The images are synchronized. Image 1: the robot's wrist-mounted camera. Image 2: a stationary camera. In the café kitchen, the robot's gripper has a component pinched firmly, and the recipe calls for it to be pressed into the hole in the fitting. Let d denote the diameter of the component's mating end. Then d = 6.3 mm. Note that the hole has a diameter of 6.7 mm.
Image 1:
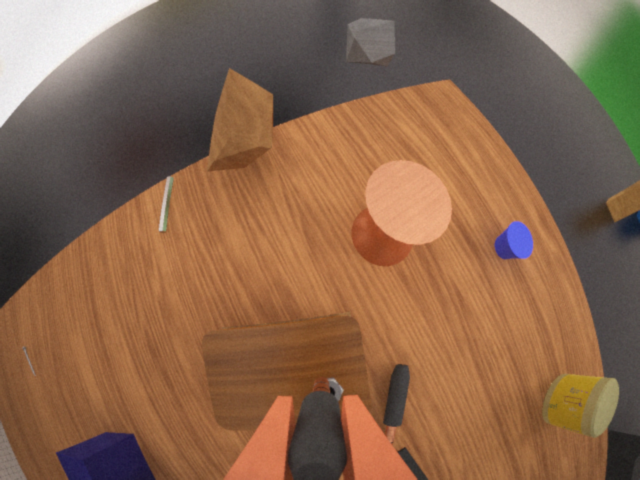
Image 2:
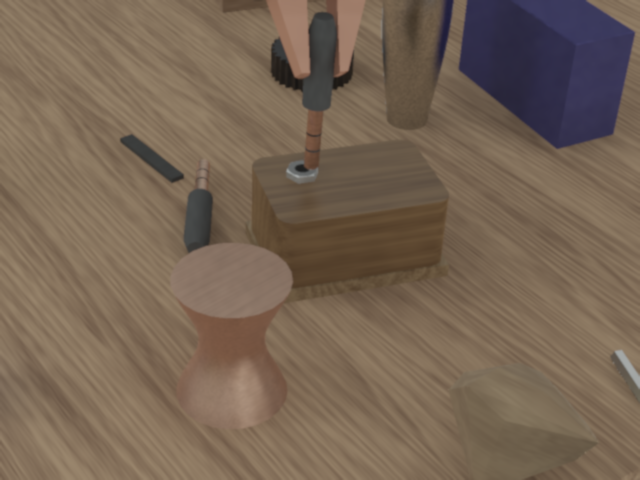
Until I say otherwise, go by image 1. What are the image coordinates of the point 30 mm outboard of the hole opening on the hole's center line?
(331, 418)

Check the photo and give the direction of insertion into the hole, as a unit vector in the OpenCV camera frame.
[-0.01, 0.28, 0.96]

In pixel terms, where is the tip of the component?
(321, 383)

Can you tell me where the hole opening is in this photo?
(327, 393)

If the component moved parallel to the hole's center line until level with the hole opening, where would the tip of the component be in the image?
(321, 380)

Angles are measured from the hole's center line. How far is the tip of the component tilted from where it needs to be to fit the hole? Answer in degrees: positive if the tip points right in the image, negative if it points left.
+2°

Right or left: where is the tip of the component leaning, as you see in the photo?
right

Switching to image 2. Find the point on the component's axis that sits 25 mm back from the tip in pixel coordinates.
(315, 115)

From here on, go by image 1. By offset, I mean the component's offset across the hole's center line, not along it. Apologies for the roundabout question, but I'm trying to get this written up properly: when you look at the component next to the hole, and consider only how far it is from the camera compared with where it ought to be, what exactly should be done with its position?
Move it farther from the camera

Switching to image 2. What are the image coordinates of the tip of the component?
(311, 167)

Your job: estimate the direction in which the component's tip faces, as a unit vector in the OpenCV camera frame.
[-0.07, 0.81, 0.58]

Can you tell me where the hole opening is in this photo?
(302, 168)

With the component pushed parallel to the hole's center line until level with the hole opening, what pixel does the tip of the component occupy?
(310, 175)

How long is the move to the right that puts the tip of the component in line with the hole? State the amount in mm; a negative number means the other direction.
-3.7

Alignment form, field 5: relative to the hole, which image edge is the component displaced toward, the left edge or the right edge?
Right edge
